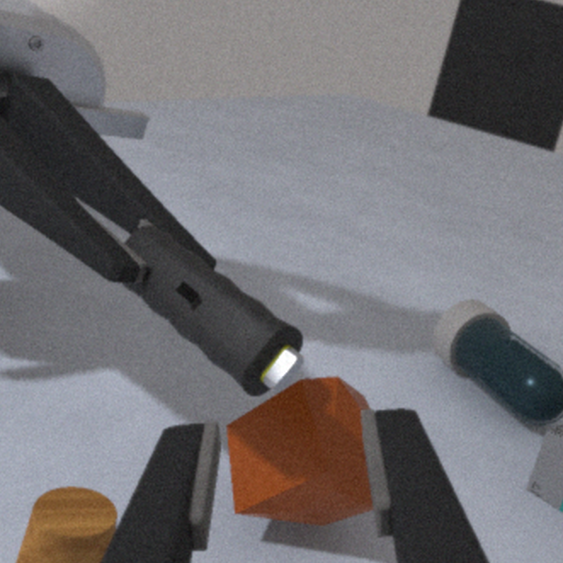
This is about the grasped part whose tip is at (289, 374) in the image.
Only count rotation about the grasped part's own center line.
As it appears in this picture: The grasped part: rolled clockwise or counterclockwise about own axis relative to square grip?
clockwise
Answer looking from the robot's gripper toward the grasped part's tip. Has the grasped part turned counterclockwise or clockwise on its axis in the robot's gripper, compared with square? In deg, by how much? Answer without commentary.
counterclockwise, 32°
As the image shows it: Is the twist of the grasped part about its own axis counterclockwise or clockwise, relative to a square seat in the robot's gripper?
clockwise
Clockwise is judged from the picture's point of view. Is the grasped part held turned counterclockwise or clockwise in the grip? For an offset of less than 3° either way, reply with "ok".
clockwise
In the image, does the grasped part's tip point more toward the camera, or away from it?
toward
